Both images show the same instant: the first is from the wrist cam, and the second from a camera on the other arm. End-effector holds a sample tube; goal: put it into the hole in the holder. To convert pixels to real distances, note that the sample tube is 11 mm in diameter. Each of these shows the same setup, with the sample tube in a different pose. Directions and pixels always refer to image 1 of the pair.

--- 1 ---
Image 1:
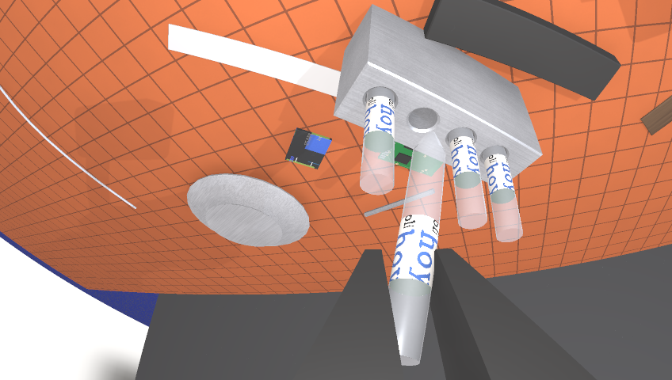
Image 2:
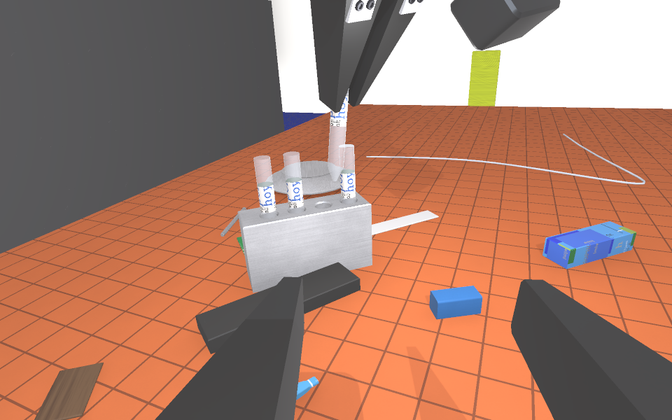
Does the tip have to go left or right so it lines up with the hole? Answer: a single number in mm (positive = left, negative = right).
3
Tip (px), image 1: [431, 133]

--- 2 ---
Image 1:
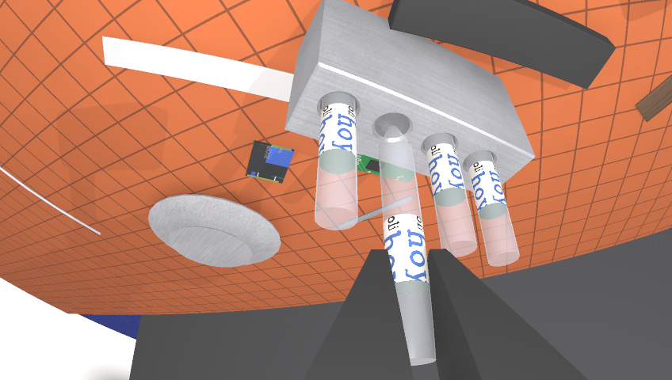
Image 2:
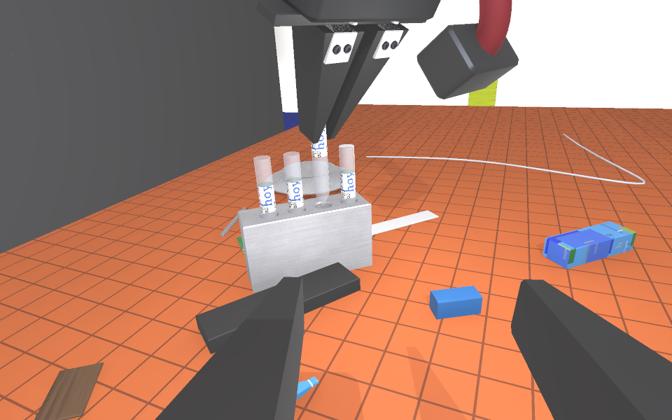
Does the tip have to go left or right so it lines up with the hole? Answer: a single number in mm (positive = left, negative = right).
0
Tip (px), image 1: [392, 128]

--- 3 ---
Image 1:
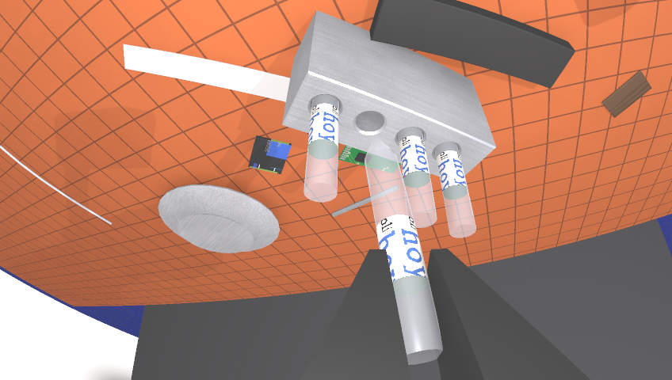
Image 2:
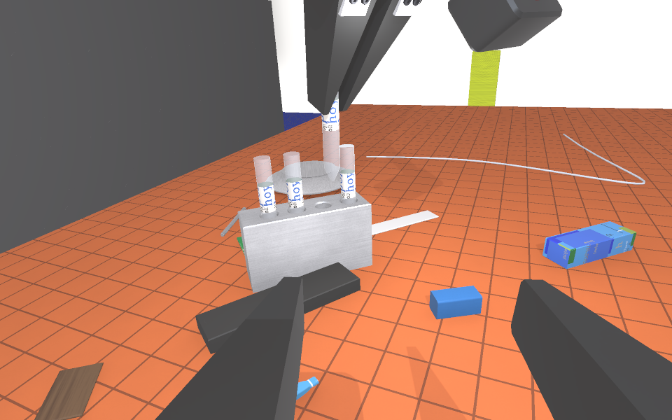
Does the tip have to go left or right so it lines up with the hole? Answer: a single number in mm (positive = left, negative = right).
2
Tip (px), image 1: [376, 141]

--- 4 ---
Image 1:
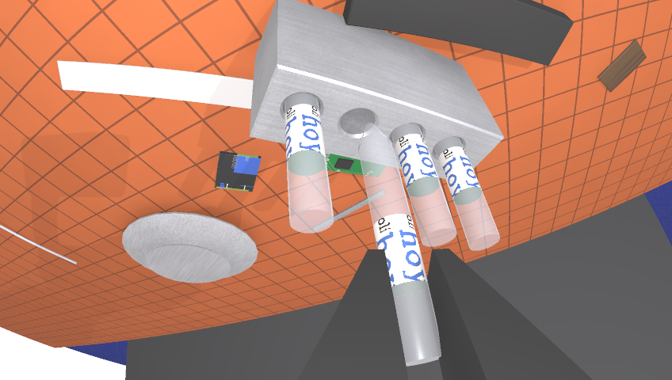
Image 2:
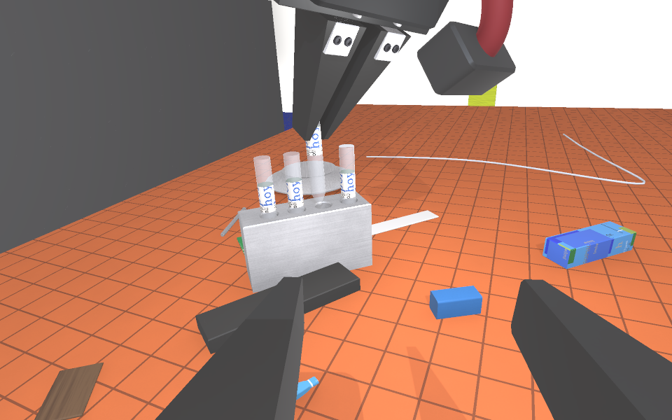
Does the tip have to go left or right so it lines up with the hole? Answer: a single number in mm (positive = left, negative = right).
4
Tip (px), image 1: [369, 125]
